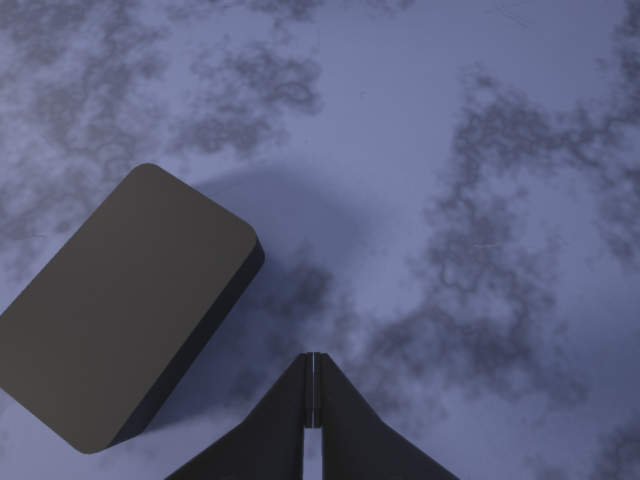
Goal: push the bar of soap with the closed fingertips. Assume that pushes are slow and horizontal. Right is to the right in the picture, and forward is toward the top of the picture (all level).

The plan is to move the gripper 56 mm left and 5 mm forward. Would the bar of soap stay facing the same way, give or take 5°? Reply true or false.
false

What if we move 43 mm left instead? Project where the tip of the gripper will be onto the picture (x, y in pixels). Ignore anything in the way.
[178, 361]
